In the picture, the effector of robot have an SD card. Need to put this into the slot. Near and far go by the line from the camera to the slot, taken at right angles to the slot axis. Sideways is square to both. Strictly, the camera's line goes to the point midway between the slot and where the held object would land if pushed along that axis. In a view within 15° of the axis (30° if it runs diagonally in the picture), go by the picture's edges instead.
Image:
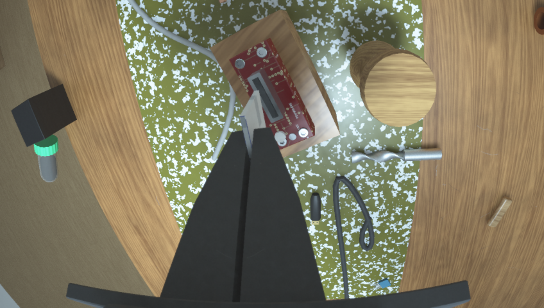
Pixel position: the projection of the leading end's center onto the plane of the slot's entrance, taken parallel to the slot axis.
(271, 95)
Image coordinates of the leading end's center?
(261, 114)
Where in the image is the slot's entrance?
(265, 98)
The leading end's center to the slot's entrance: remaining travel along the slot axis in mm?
33.1 mm
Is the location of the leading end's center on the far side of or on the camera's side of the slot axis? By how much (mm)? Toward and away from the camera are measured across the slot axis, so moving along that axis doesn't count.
Camera's side, 2.8 mm
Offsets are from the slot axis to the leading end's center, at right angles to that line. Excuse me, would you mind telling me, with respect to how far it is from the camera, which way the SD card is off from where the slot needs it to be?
Too near the camera
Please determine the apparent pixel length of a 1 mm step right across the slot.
1.7
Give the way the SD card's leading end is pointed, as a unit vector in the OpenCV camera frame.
[0.11, -0.48, 0.87]
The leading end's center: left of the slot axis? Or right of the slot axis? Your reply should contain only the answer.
Right
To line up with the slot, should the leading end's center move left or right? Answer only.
Left
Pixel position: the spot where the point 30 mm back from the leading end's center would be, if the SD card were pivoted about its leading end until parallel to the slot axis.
(248, 140)
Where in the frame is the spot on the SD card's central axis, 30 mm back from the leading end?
(249, 143)
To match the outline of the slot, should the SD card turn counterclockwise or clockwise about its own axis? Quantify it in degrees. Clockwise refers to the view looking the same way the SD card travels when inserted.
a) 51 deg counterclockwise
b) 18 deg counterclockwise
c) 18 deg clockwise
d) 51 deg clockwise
b
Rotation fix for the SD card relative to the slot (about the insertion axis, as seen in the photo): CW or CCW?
CCW
